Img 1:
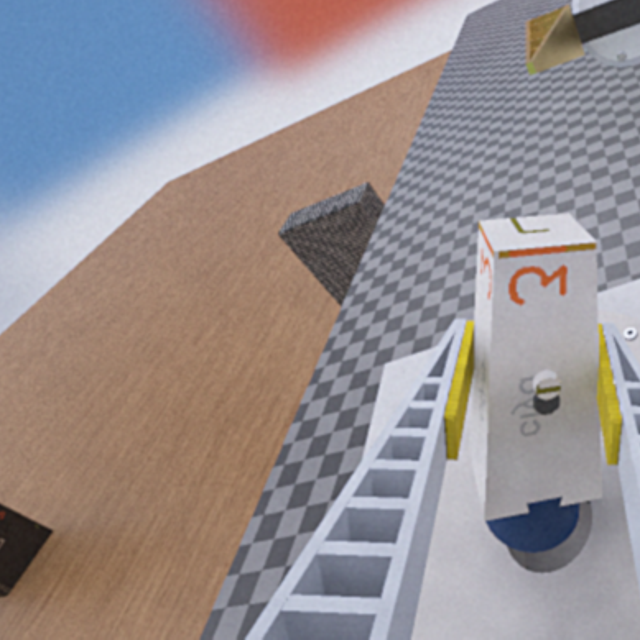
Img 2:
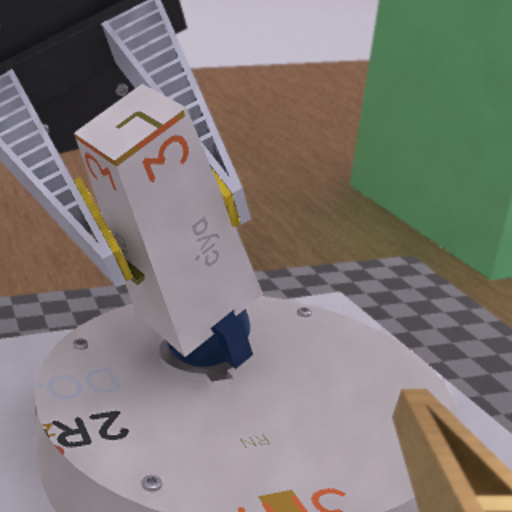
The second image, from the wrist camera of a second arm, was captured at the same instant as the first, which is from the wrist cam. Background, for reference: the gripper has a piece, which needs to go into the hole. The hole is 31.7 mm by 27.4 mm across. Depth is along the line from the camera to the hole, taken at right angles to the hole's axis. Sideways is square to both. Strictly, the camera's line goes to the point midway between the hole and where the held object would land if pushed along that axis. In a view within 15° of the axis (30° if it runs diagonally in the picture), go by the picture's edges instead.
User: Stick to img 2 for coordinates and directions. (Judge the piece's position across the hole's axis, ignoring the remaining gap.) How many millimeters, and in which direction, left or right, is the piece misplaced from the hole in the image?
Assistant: 2.4 mm, right
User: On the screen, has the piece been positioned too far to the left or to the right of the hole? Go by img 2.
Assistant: It has been positioned too far to the right.
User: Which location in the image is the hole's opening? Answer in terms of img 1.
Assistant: (547, 520)
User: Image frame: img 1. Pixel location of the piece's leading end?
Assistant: (531, 511)
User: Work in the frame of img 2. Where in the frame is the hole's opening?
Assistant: (200, 351)
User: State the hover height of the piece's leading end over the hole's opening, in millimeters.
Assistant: 6.1 mm
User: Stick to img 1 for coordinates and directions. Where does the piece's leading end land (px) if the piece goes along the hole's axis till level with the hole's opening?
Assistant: (539, 520)
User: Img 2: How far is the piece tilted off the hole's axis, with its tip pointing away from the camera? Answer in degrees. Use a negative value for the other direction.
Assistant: 22.9
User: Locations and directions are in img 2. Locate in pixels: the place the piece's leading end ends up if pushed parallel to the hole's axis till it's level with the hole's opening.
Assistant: (208, 350)
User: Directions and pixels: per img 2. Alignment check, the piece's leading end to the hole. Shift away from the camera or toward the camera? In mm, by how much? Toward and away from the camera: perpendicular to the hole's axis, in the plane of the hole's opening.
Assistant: toward, 0.6 mm
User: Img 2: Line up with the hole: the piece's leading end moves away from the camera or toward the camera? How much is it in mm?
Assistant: toward, 0.6 mm
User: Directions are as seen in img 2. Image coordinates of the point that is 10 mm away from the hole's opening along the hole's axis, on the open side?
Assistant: (202, 324)
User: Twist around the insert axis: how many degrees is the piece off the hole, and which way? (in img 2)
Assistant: 15.2°, counterclockwise
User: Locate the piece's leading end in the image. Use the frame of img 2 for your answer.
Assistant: (209, 334)
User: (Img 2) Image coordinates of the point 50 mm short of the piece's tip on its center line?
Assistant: (167, 224)
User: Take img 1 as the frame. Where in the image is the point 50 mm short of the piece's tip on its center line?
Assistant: (533, 364)
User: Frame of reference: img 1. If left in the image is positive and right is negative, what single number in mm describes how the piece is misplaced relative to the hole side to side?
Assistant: +1.7 mm
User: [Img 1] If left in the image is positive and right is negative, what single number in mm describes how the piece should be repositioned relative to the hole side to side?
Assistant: -1.7 mm
